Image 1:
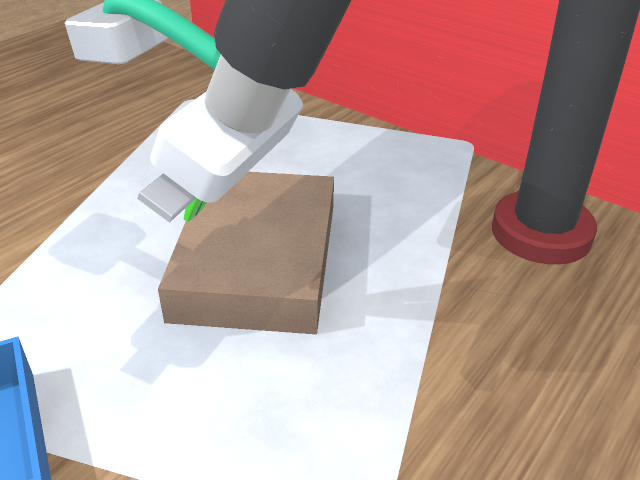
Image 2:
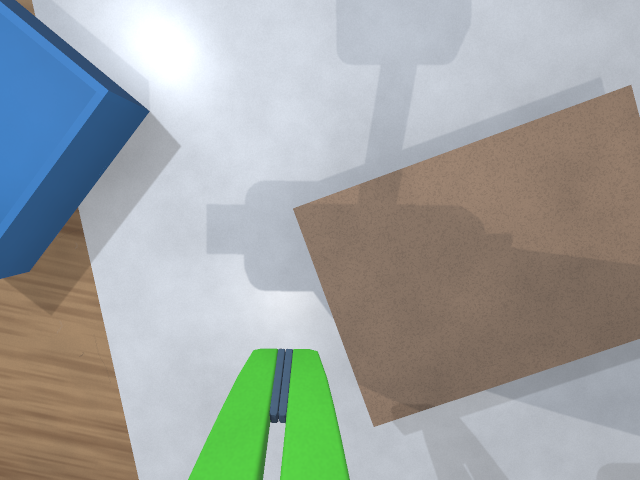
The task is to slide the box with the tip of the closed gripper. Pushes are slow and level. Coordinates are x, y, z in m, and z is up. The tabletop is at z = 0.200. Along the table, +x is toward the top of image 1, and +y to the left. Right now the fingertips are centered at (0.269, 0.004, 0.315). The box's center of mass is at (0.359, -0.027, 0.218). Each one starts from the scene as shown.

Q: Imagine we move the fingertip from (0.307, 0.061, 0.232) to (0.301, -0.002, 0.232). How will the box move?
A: It slides, and turns counterclockwise by about 20° (seen from above).

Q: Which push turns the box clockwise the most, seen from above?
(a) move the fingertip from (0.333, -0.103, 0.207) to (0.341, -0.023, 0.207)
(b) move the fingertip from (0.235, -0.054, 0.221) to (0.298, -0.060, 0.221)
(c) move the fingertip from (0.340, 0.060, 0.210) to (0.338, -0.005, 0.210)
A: (a)

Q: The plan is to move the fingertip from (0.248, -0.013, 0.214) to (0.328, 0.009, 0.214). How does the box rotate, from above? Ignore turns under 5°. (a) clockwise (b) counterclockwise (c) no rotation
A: a

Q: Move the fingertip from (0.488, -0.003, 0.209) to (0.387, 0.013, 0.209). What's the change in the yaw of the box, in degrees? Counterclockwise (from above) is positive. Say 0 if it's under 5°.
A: 21

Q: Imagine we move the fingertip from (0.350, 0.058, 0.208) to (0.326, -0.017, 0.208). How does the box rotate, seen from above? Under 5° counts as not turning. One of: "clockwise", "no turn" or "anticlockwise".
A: anticlockwise

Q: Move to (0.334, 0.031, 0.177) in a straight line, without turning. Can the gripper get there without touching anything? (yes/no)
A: no

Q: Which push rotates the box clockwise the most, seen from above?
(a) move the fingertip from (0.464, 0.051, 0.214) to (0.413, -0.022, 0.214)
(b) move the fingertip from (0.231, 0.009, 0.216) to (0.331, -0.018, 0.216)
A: (a)
